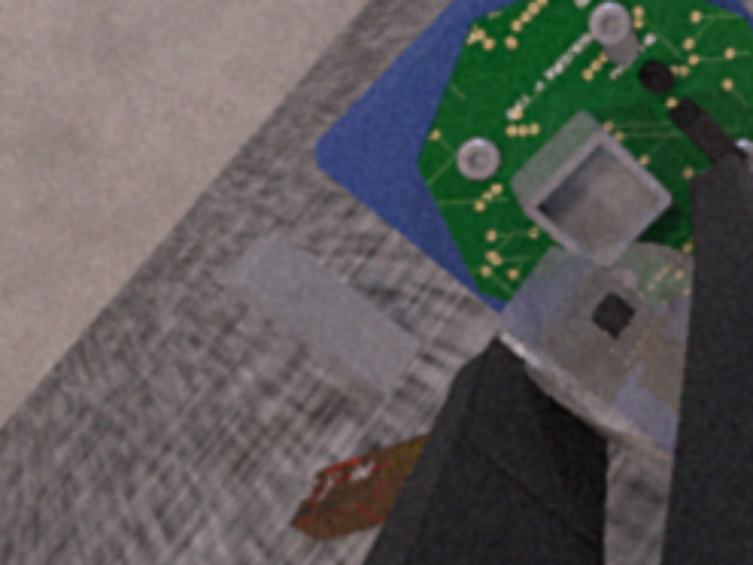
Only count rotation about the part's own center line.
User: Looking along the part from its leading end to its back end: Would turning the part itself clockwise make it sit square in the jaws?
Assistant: yes
